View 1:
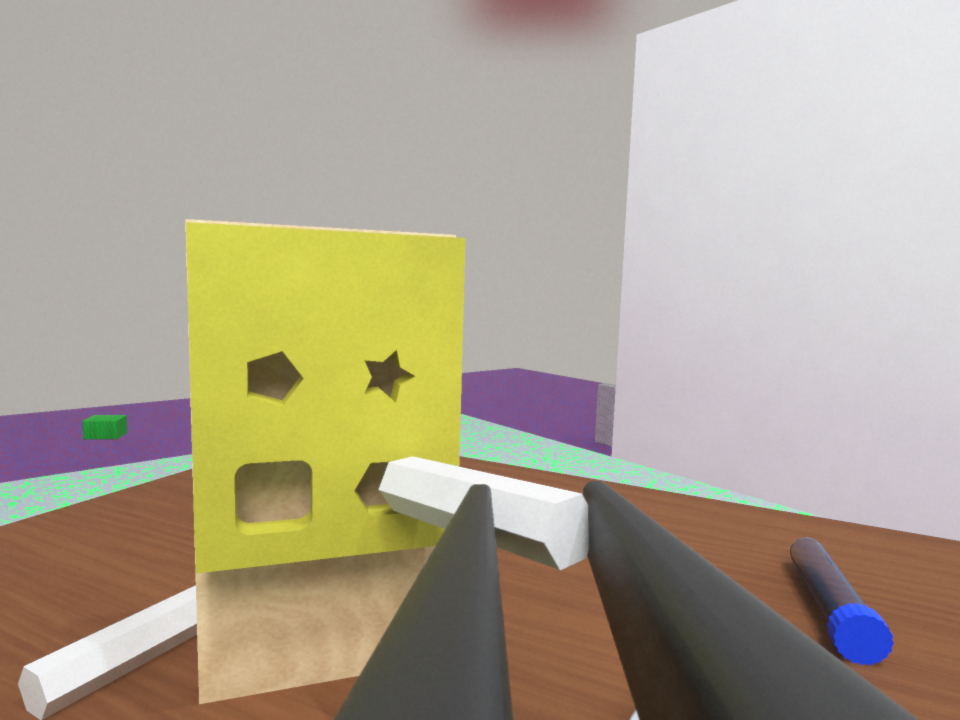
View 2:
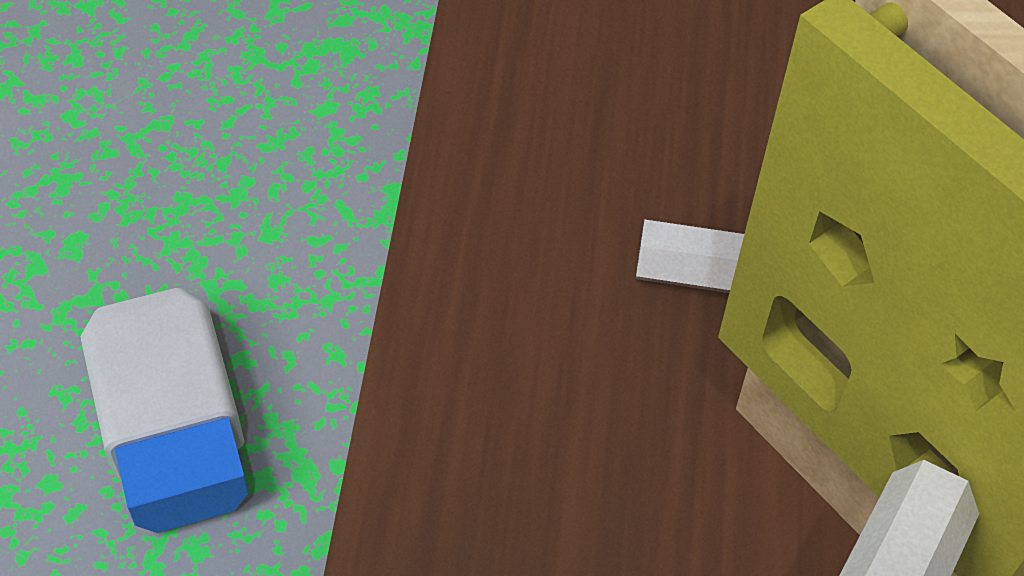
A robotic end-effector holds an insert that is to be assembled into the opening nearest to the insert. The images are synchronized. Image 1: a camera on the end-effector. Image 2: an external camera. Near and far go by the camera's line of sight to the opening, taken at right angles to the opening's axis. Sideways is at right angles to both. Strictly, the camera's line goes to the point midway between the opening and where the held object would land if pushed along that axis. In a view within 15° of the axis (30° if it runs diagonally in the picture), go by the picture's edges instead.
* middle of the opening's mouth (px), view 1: (386, 488)
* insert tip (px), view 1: (402, 483)
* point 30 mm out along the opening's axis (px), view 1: (410, 532)
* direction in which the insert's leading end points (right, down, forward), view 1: [-0.64, 0.00, 0.77]
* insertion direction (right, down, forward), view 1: [-0.32, -0.13, 0.94]
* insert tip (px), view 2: (935, 492)
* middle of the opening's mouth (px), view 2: (926, 471)
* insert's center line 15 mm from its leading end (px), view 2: (902, 561)
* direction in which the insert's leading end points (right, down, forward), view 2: [0.51, -0.63, 0.59]
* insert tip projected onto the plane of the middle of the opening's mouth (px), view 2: (947, 483)
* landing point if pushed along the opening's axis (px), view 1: (400, 479)
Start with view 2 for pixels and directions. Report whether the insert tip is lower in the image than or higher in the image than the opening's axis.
lower
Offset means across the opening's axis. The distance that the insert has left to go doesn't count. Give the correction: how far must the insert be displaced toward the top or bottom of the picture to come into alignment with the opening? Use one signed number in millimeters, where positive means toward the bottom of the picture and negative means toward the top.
-3.4 mm
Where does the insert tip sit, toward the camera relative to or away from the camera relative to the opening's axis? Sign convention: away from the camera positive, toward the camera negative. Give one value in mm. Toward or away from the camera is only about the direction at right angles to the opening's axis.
-2.8
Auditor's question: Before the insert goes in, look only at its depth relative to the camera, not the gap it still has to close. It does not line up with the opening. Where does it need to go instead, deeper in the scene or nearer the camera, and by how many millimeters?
Deeper in the scene, 2.8 mm
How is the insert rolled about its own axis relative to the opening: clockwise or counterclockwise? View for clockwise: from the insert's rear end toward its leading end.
counterclockwise
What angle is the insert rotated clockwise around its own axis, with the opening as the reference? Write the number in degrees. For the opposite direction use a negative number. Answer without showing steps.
-4
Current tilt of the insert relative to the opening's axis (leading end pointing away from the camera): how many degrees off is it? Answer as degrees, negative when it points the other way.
11
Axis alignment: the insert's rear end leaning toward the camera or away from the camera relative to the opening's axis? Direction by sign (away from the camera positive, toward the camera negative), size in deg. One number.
-11
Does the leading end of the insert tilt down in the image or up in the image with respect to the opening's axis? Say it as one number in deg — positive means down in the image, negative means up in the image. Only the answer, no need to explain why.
-19
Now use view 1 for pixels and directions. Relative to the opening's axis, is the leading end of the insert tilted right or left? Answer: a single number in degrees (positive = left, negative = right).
21
